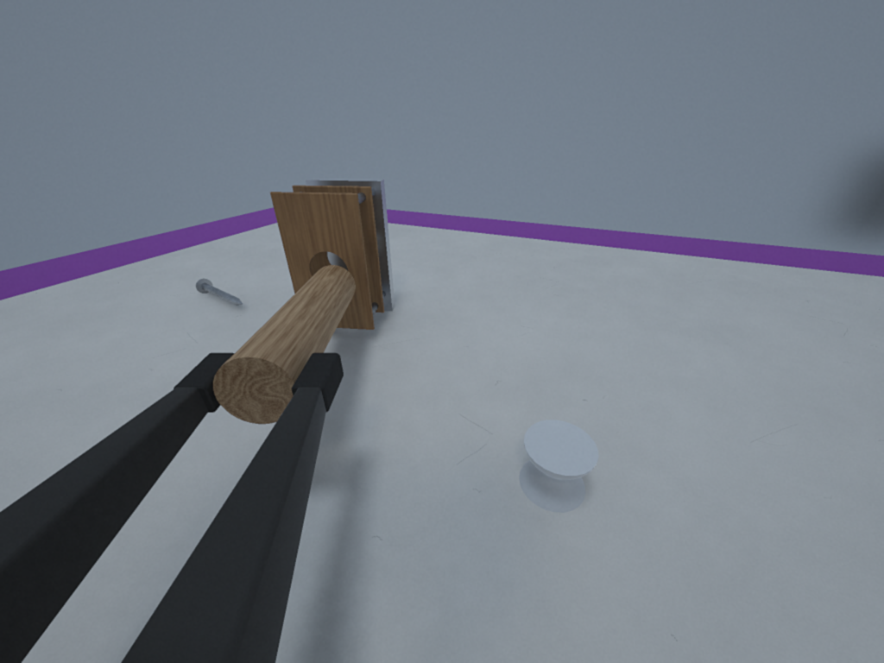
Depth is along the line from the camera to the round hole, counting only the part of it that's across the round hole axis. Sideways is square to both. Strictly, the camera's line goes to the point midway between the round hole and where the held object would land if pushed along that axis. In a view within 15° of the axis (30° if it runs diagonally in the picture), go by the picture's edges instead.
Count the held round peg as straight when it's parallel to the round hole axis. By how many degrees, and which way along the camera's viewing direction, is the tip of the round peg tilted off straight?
12° away from the camera

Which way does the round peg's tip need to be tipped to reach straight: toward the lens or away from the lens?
Toward the lens, by 12°.

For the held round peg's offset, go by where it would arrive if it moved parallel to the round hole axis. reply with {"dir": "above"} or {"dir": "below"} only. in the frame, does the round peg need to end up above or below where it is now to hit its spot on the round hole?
{"dir": "above"}

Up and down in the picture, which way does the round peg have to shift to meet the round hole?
Up

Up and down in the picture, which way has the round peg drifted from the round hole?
Down
